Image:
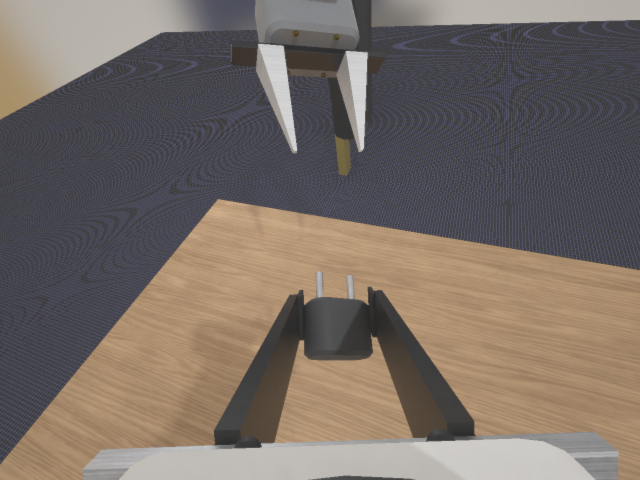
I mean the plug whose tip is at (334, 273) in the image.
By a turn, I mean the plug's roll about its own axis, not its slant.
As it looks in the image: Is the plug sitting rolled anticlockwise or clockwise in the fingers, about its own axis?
clockwise
